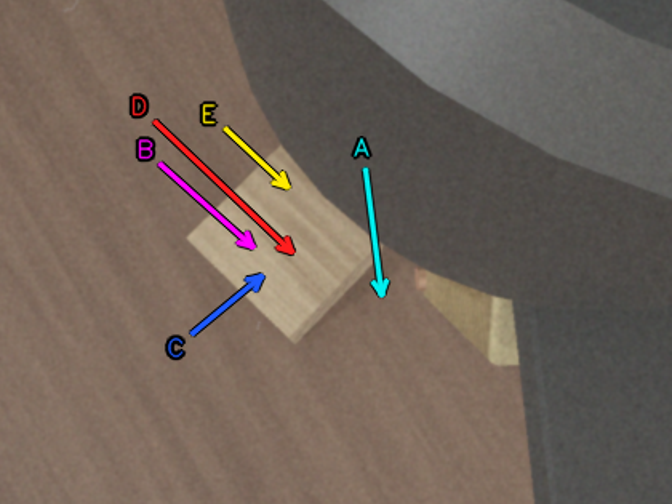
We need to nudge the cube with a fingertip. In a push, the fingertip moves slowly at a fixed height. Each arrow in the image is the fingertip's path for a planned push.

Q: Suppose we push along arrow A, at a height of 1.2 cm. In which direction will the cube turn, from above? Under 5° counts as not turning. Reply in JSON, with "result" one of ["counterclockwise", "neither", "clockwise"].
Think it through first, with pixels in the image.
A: The push goes from [365, 169] to [381, 294].
In the image, it goes mostly down.
The center of mass is at [291, 250].
The push's line passes right of the center of mass.
Pushing down, right of the center of mass, turns it clockwise.
Answer: {"result": "clockwise"}
